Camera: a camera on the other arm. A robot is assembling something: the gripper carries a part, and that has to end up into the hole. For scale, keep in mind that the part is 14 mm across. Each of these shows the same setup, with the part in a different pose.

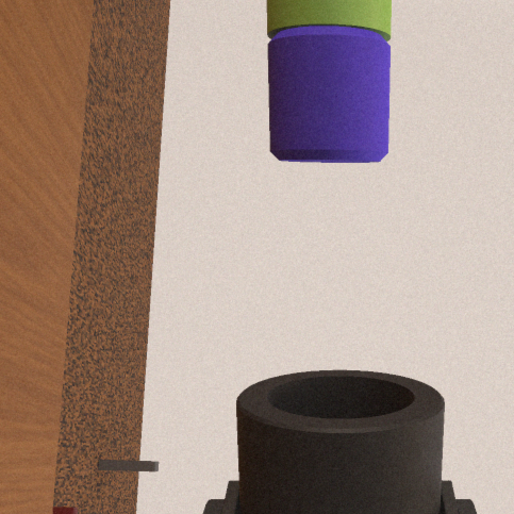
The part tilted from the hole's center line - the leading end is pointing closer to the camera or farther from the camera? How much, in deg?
0 deg
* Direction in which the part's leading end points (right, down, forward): [-0.01, 0.96, 0.27]

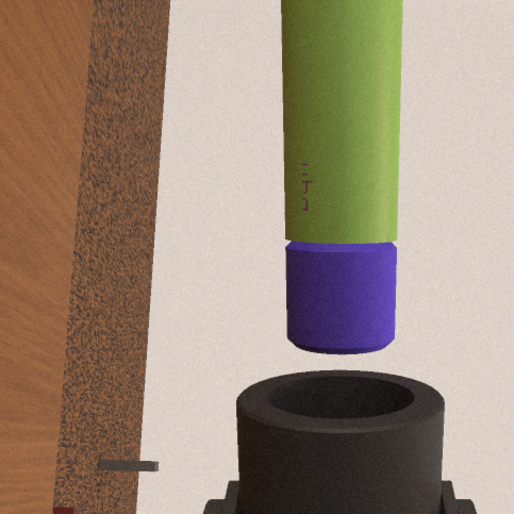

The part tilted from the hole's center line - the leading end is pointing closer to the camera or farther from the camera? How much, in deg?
0 deg
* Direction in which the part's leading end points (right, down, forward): [-0.01, 0.96, 0.27]

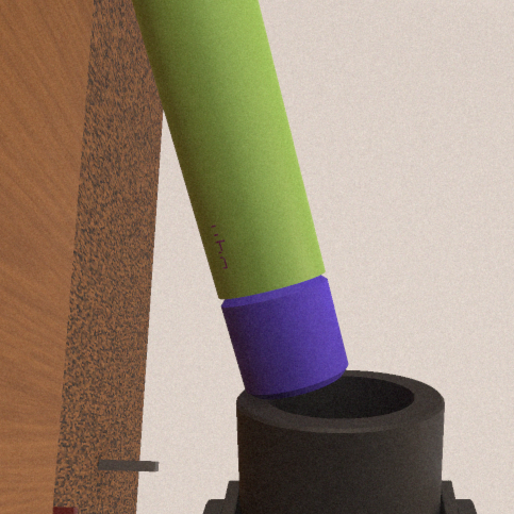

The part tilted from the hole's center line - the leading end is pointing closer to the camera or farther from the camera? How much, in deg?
1 deg closer
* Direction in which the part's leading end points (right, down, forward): [0.23, 0.94, 0.26]

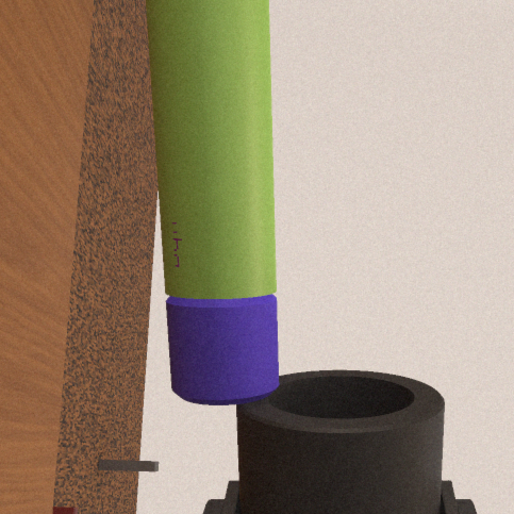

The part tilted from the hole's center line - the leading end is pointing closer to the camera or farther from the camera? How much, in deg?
1 deg closer
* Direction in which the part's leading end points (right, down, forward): [0.00, 0.97, 0.26]

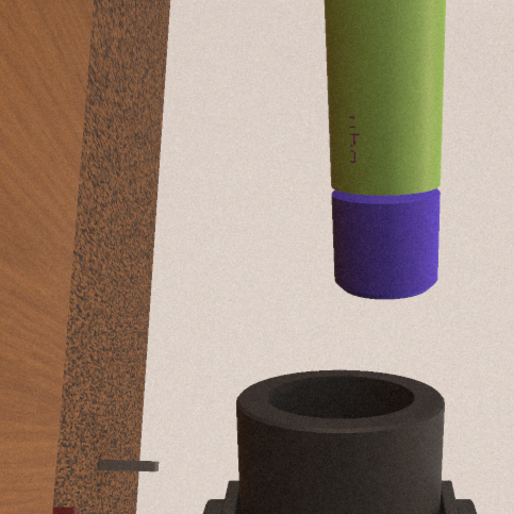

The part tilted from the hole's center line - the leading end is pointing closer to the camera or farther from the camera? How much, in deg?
10 deg farther
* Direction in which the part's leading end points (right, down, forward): [0.02, 0.90, 0.44]

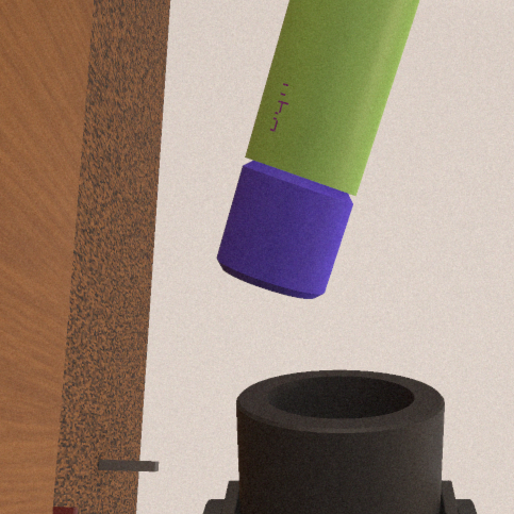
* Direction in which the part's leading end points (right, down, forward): [-0.32, 0.92, 0.24]

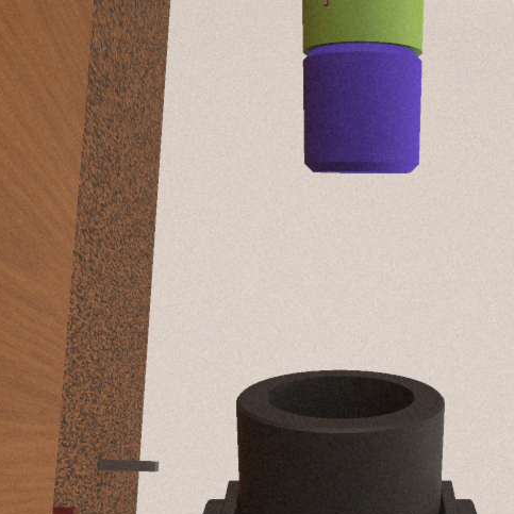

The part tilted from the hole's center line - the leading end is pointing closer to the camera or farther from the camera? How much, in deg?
0 deg
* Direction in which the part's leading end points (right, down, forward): [-0.01, 0.96, 0.27]

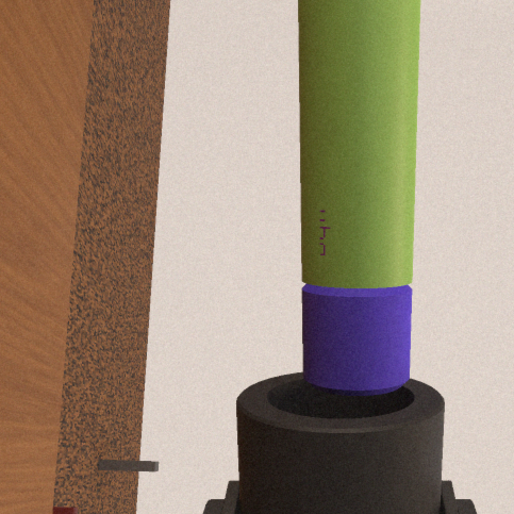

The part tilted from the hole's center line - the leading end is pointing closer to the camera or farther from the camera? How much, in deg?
0 deg
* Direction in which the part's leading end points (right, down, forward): [-0.01, 0.96, 0.27]
